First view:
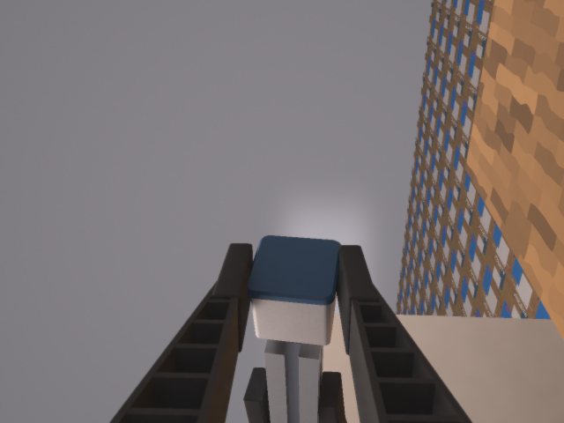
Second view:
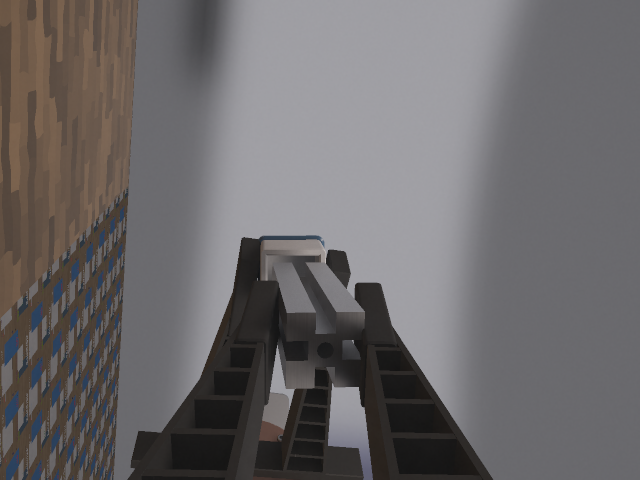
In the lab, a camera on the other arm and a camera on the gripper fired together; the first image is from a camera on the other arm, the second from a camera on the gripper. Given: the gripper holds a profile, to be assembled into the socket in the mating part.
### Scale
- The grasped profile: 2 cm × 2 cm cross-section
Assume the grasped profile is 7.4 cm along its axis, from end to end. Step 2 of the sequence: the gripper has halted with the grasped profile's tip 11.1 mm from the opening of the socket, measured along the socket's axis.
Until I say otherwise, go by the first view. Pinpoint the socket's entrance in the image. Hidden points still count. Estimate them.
(297, 313)
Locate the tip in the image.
(295, 333)
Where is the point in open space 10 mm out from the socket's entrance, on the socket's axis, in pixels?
(298, 331)
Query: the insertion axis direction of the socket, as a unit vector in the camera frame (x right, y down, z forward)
[-0.06, -0.80, -0.60]
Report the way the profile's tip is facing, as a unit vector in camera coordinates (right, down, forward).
[-0.03, -0.77, -0.64]
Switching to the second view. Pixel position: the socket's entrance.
(293, 281)
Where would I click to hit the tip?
(298, 288)
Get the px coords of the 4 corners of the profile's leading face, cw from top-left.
(272, 262), (324, 262), (323, 313), (271, 314)
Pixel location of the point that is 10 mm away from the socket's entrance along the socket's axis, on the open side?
(294, 287)
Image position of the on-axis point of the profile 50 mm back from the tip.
(314, 324)
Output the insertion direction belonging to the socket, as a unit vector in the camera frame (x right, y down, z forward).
[-0.09, -0.17, 0.98]
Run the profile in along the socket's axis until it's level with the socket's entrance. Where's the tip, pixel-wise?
(296, 281)
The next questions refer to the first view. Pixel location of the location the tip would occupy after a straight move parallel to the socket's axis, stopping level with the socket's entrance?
(294, 313)
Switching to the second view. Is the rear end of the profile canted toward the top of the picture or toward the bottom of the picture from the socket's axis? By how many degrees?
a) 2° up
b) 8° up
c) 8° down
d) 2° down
a
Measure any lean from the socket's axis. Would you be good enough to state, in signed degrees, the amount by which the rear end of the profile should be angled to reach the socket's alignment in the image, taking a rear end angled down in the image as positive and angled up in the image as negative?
+2°
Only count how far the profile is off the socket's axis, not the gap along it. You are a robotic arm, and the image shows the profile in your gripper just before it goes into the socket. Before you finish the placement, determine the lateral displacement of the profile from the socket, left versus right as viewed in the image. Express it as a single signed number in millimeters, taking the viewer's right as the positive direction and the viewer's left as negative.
+1.3 mm
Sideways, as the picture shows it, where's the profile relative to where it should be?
Too far right
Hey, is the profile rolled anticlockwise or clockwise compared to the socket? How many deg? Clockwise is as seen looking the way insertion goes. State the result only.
Clockwise, 1°
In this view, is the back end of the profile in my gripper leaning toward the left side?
No
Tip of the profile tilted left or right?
Left
